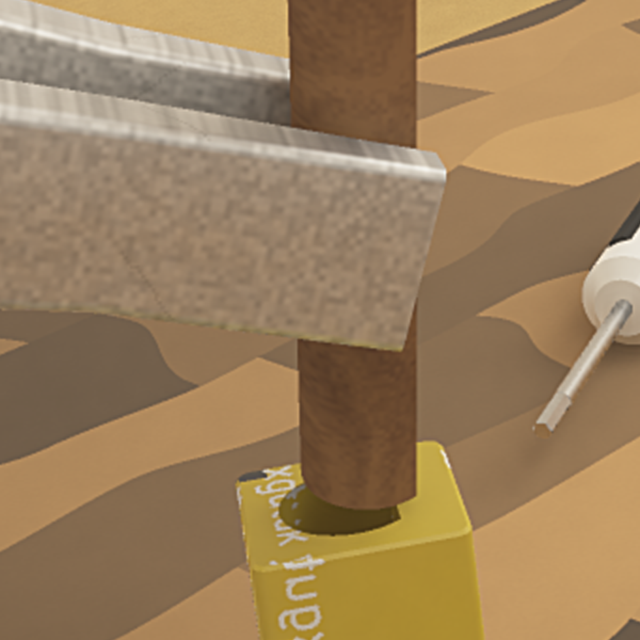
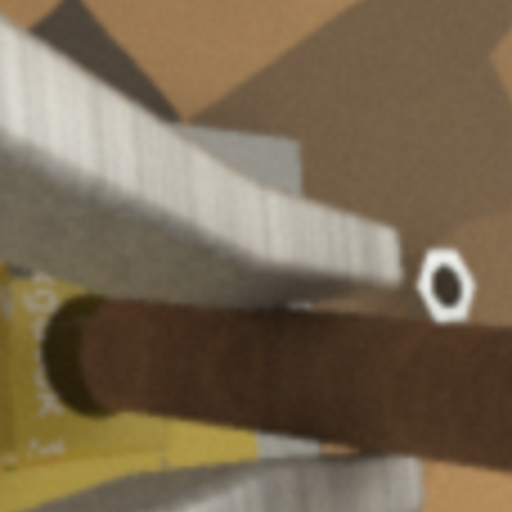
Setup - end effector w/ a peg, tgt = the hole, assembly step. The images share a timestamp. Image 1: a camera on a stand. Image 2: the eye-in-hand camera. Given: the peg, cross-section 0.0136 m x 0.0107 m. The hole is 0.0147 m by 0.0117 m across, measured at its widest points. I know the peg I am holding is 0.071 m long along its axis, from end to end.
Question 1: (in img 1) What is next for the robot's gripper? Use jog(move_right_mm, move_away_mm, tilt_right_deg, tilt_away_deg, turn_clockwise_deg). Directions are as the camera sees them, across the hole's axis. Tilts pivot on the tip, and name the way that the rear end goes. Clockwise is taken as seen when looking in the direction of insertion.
jog(-2.3, -0.1, -5, 11, 2)
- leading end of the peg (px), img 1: (368, 467)
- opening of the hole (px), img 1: (350, 500)
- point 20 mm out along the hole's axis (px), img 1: (325, 321)
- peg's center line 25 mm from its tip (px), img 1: (366, 260)
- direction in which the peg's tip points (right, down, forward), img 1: [-0.05, 0.86, 0.51]
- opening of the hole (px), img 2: (95, 355)
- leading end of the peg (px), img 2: (128, 352)
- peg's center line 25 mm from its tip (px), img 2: (278, 371)
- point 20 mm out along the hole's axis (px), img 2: (198, 332)
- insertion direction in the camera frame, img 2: [-0.70, 0.14, 0.70]
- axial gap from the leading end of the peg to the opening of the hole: 3.4 mm
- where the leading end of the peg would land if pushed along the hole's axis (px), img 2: (111, 356)
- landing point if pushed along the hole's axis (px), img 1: (372, 496)
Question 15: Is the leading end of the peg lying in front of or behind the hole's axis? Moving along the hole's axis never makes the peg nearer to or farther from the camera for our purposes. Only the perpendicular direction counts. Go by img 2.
behind
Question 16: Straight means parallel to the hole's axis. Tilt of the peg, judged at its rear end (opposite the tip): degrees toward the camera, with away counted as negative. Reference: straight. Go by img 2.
-2°
